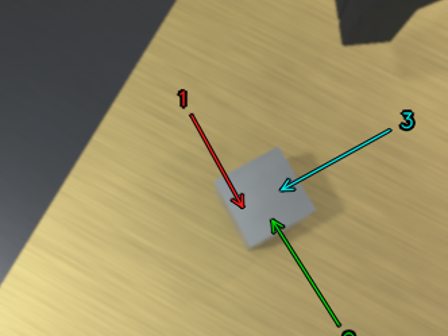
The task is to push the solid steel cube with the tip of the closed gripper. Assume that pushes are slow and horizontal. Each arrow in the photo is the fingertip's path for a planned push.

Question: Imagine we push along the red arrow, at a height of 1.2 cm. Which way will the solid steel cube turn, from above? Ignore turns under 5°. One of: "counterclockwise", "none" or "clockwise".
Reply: counterclockwise
